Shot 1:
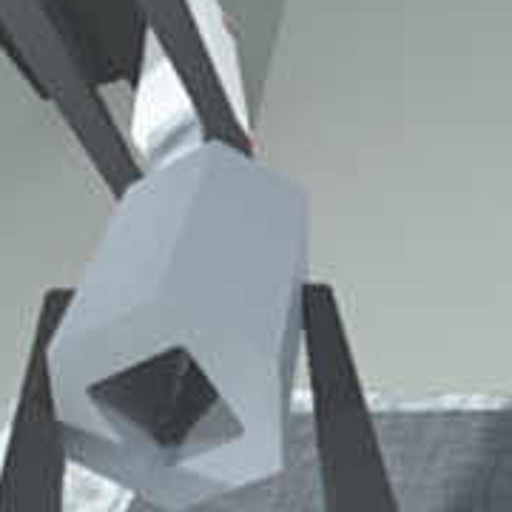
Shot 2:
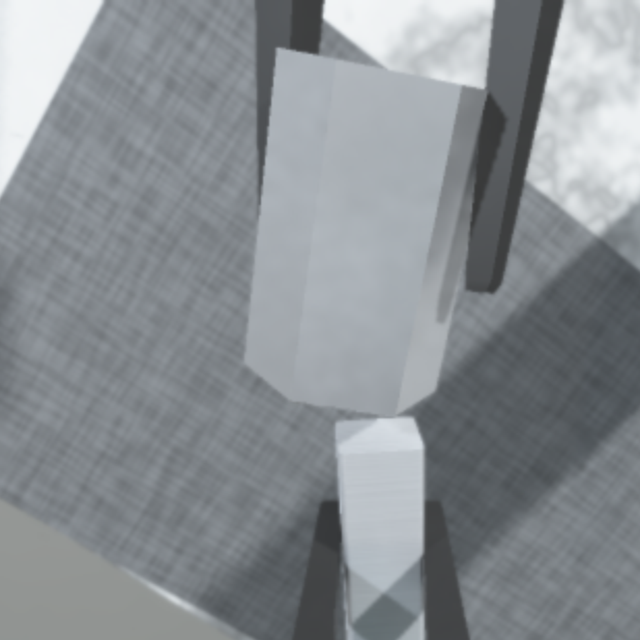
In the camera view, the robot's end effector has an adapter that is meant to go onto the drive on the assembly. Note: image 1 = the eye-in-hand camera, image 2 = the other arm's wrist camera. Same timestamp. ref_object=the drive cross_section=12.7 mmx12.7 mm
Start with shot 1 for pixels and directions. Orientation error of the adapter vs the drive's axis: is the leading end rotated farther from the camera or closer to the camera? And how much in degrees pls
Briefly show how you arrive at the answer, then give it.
Leading end at [219, 234]
30 mm back along its center line: [182, 356]
If it were straight, that would be at [227, 333]
The difference has a component of 22.6 px farther from the camera
At about 7.8 px/mm, that's 22.6 / 7.8 = 2.9 mm
Its back end leans asin(2.9 / 30) = 6° that way, so its leading end points closer to the camera
=> closer, 6°
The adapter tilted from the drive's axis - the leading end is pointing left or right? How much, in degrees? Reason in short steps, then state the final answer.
Leading end at [219, 234]
30 mm back along its center line: [182, 356]
If it were straight, that would be at [227, 333]
The difference has a component of 46.1 px left
At about 8.8 px/mm, that's 46.1 / 8.8 = 5.2 mm
Its back end leans asin(5.2 / 30) = 10° that way, so its leading end points right
=> right, 10°
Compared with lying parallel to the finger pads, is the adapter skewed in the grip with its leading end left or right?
right
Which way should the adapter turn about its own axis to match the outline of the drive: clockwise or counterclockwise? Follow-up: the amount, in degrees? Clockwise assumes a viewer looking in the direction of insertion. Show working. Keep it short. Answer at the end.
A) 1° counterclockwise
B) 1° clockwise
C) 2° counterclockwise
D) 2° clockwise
Across its leading end, its midline runs from [171, 162] to [266, 301]
Matched to the drive, that would run from [168, 163] to [268, 300]
So it's rolled about 2° clockwise
=> C
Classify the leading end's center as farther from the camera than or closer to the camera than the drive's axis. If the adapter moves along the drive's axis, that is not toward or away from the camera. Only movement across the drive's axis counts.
closer
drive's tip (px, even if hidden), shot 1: [194, 237]
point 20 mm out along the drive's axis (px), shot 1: [195, 295]
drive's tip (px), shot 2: [378, 434]
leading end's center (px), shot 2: [340, 378]
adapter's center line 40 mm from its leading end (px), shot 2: [390, 76]
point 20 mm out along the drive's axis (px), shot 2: [374, 306]
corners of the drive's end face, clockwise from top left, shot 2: [334, 421], [413, 416], [424, 449], [339, 454]
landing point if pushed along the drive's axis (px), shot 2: [344, 441]
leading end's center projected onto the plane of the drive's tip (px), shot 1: [217, 208]
